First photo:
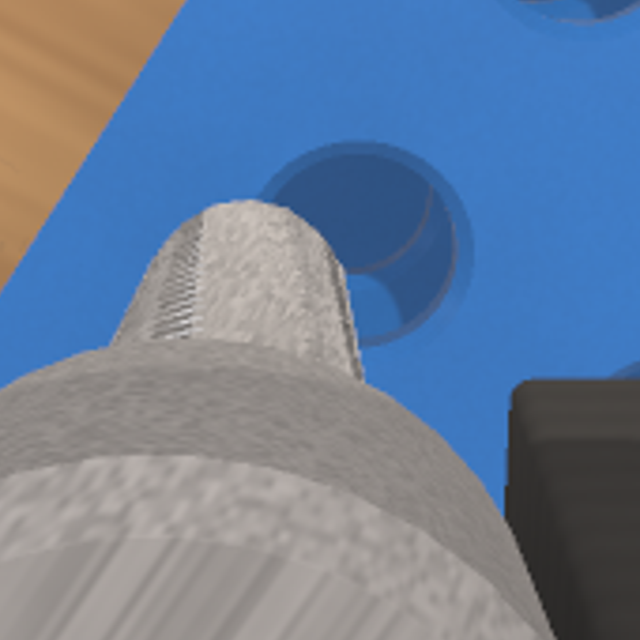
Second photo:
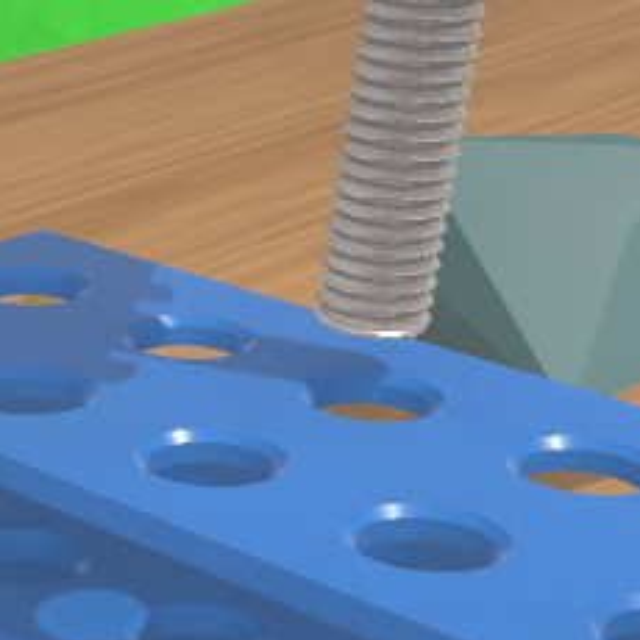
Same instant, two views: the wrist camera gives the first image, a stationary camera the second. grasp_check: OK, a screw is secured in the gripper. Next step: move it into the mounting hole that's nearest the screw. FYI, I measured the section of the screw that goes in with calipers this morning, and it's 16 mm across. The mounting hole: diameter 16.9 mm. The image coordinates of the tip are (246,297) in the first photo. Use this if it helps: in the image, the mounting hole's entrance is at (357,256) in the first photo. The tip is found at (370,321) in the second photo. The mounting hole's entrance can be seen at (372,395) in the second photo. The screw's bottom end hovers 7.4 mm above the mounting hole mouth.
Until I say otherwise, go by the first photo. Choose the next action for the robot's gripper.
Swing the screw's tail end 3.2° toward the bottom of the picture, pivoting on its tip. Shift the screw 9.0 mm right and 1.6 mm toward the top of the picture. Then slide it straight in.
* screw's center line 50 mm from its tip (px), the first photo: (214,522)
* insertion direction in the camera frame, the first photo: [0.00, -0.24, 0.97]
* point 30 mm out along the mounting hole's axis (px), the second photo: (395,176)
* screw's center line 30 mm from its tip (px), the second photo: (406,103)
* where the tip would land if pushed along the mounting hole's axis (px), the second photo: (365,372)
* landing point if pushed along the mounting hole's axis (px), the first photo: (249,274)
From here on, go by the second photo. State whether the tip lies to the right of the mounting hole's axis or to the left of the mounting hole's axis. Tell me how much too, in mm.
left, 1.3 mm
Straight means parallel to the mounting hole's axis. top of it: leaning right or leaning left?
right
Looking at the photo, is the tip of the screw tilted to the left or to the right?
To the left.
